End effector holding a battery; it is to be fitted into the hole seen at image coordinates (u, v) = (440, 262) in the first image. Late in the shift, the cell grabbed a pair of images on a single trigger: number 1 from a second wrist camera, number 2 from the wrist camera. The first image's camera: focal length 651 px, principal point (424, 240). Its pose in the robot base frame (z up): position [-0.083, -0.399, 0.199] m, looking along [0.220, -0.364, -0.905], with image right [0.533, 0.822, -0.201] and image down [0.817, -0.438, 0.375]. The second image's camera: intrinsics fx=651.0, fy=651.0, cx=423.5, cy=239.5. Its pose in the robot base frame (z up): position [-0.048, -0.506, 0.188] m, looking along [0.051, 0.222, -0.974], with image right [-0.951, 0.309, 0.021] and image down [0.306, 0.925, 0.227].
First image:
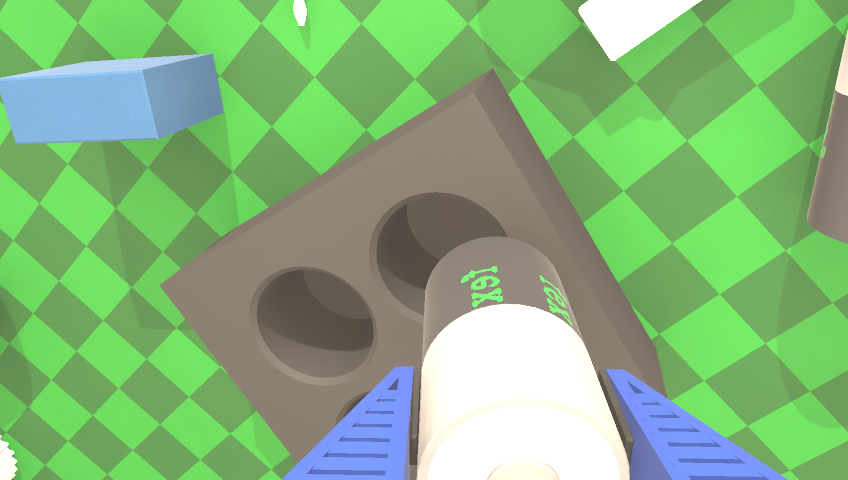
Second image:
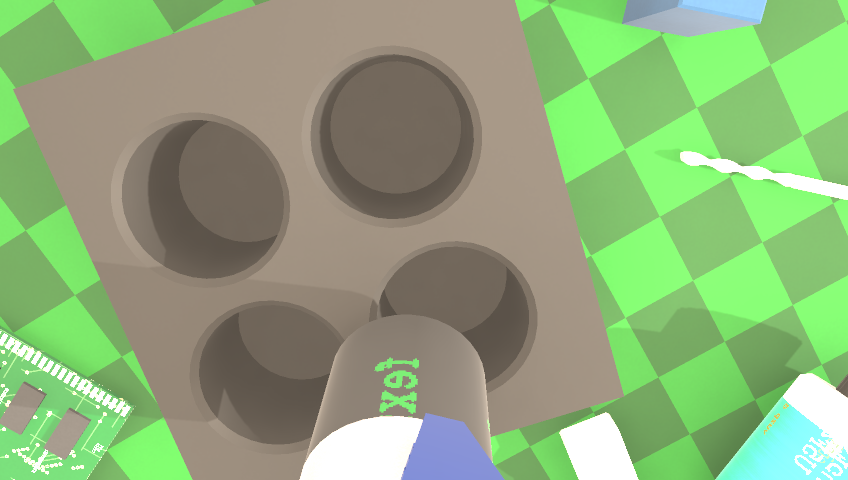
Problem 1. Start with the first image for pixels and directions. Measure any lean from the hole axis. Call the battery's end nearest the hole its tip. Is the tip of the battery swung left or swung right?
It's swung left.
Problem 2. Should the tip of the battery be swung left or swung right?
It should be swung right.
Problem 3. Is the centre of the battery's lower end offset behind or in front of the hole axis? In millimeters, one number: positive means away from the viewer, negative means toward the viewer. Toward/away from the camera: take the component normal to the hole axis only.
2.8
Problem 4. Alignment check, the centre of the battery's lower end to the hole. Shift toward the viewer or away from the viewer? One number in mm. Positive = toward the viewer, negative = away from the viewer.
2.8
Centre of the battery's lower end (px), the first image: (493, 298)
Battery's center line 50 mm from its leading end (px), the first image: (515, 437)
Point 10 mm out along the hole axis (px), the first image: (432, 280)
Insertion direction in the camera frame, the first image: [0.20, -0.37, 0.90]
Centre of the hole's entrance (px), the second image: (453, 323)
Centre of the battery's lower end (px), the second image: (408, 380)
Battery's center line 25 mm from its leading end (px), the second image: (400, 462)
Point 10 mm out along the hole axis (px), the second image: (456, 340)
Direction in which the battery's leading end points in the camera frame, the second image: [0.03, -0.39, 0.92]
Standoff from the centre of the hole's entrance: 3.8 mm
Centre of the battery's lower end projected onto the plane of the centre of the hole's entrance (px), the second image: (408, 373)
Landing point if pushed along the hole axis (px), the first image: (494, 291)
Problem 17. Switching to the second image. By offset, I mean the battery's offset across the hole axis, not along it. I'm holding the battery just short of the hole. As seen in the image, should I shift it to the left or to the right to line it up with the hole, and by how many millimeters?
To the right, 10.7 mm
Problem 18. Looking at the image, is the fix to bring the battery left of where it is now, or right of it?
The fix is to bring it right.
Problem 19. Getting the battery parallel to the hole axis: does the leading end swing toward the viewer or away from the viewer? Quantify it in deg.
Away, 10 degrees
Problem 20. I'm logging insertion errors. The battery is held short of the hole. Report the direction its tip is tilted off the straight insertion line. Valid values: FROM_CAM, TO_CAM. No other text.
TO_CAM
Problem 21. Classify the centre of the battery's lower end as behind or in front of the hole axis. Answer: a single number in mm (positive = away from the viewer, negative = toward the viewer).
10.8
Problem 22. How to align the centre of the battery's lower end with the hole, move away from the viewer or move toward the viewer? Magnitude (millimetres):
Toward, 10.8 mm
